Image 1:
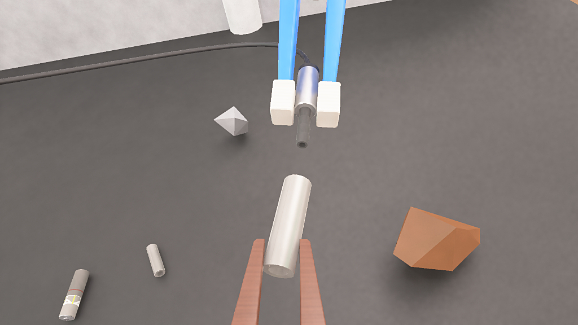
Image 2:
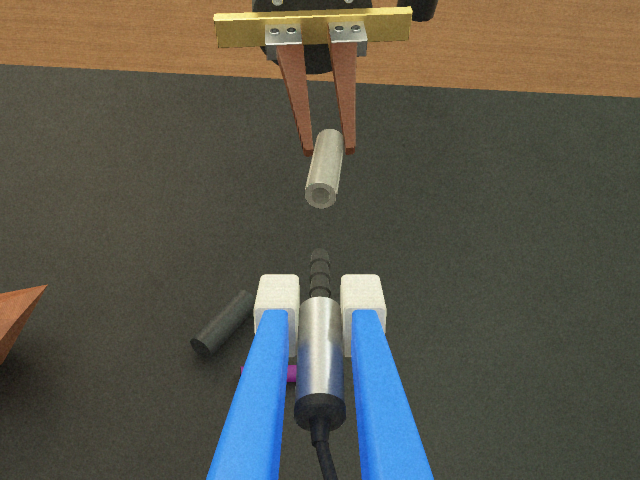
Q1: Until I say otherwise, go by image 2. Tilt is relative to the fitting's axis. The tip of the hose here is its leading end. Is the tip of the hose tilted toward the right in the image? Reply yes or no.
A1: no
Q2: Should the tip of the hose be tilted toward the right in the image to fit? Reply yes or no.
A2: yes
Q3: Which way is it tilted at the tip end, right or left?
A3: left
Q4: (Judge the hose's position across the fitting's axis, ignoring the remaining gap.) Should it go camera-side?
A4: No.
